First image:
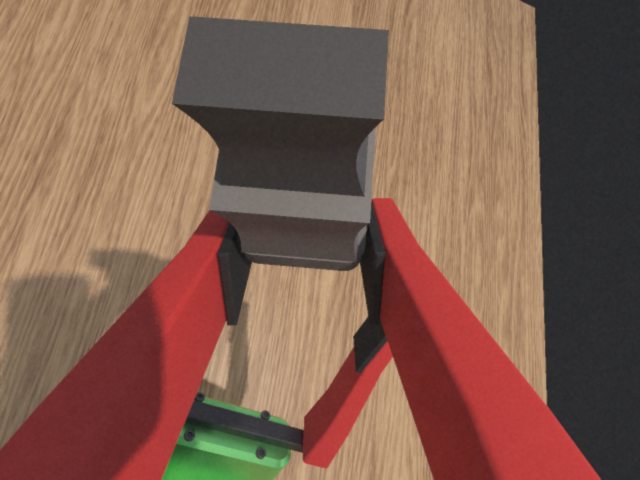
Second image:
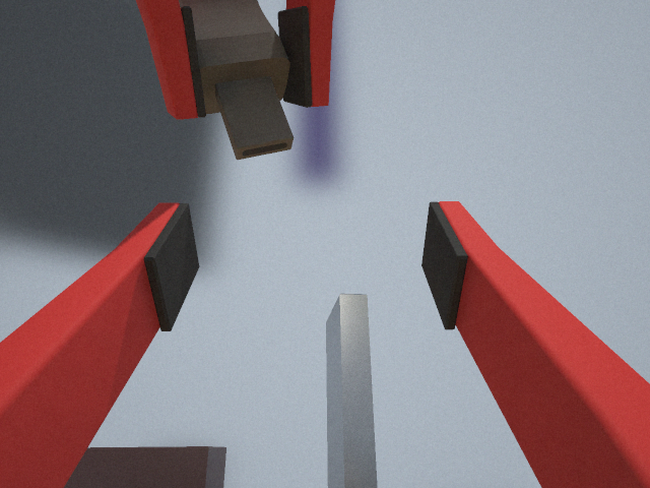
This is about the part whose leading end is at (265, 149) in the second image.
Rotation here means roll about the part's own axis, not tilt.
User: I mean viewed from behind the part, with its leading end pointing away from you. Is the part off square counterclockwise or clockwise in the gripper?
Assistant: clockwise

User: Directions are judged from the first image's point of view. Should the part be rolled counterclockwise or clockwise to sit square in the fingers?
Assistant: counterclockwise

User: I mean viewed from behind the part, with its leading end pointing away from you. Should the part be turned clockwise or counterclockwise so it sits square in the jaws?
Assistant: counterclockwise

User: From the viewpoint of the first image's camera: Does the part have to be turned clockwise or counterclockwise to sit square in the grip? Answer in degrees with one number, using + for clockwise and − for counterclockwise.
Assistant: -5

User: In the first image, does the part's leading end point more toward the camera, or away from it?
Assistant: away
